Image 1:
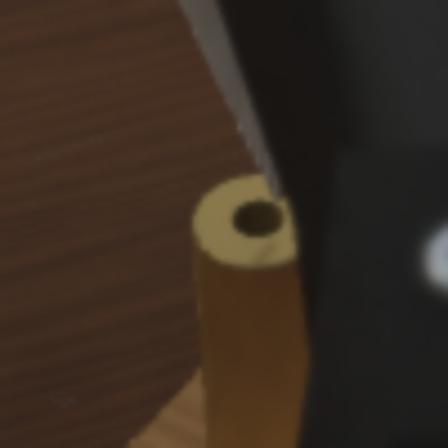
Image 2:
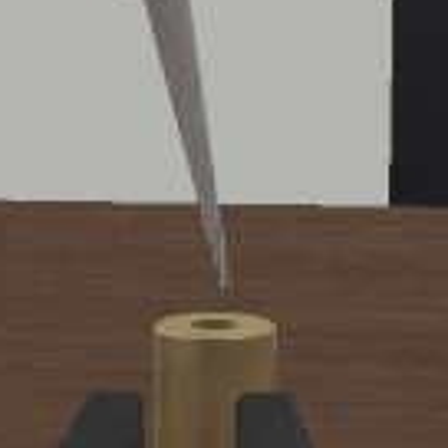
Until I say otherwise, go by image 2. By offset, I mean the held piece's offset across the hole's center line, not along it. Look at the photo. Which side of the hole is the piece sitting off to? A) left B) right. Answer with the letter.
B
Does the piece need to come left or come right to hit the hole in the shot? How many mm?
Left, 1.6 mm
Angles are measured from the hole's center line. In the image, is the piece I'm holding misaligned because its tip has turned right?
Yes
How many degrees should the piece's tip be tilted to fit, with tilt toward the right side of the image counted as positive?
-11°
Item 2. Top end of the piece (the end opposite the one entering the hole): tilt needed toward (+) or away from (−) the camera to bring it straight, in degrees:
6°
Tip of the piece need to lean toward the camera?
No
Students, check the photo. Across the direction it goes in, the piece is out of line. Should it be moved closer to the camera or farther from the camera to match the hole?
Farther
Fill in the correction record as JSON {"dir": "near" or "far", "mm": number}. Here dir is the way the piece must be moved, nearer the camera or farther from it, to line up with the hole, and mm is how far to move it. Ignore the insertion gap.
{"dir": "far", "mm": 3.1}
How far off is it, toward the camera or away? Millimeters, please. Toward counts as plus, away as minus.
+3.1 mm
